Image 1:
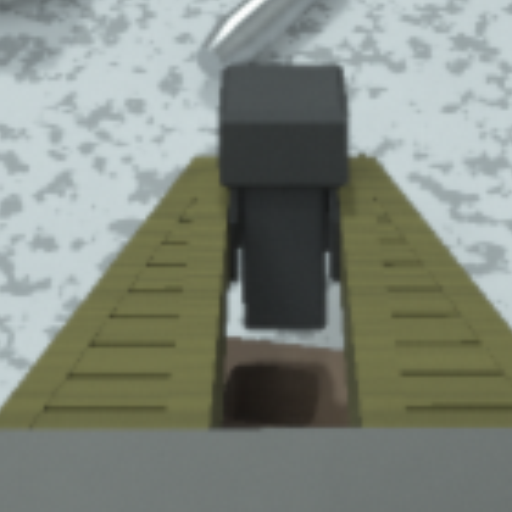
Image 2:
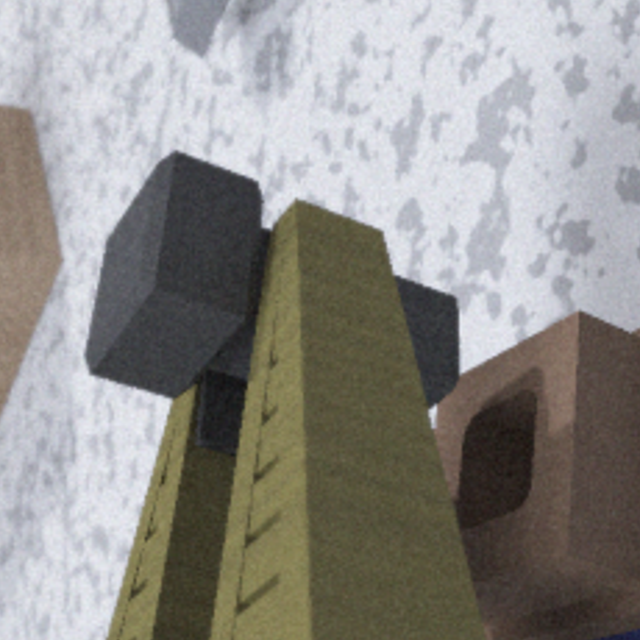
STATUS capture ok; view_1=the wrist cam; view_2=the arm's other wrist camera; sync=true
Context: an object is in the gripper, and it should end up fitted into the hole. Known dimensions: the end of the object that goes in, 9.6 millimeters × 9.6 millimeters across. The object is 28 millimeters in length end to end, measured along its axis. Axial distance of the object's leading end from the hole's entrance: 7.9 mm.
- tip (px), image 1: (284, 307)
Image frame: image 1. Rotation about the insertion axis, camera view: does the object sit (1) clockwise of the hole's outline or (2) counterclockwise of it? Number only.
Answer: 2
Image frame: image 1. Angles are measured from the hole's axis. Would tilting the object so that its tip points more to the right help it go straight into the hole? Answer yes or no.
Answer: no
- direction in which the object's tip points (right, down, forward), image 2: [0.87, 0.33, 0.37]
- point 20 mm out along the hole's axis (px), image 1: (276, 244)
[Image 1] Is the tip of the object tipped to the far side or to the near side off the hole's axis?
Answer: far side
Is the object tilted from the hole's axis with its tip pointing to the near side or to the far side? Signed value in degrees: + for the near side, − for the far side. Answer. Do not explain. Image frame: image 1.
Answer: -2
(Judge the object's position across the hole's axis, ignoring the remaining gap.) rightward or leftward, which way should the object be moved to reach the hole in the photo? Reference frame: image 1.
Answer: leftward
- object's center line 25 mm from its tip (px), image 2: (160, 272)
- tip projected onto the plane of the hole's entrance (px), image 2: (503, 391)
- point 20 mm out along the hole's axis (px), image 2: (294, 384)
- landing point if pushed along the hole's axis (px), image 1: (282, 363)
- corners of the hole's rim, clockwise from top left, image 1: (233, 361), (324, 372), (311, 430), (214, 417)
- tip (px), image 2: (429, 362)
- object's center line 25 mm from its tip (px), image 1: (283, 114)
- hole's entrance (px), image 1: (271, 394)
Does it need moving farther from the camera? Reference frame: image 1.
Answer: No.
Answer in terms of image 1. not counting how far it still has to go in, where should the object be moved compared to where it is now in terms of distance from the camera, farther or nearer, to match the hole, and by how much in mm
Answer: nearer, 6.2 mm
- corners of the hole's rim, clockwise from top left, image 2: (464, 418), (538, 382), (530, 505), (453, 534)
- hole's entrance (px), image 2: (495, 459)
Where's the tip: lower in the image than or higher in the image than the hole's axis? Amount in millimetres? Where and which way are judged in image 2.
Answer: higher, 5.7 mm
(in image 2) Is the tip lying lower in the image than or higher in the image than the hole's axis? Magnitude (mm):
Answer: higher, 5.7 mm
